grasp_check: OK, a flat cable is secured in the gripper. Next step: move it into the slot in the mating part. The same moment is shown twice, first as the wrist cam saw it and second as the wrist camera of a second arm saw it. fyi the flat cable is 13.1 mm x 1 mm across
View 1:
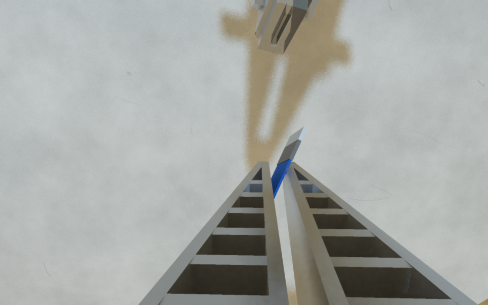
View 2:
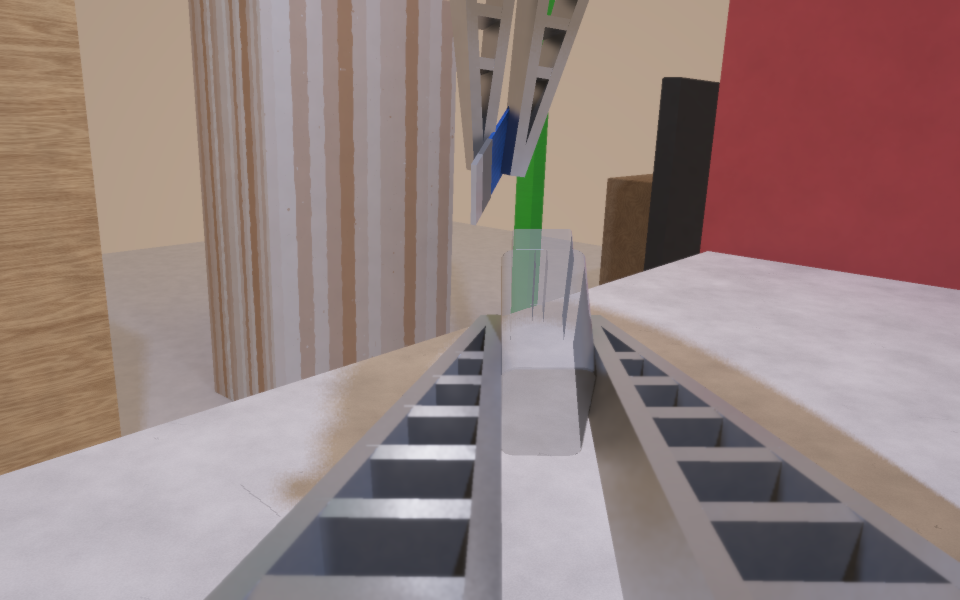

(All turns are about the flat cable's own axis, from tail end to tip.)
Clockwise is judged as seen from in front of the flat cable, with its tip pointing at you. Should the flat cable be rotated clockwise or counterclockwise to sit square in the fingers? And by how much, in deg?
13° clockwise

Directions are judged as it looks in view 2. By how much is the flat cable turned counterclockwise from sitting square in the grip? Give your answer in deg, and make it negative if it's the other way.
+13
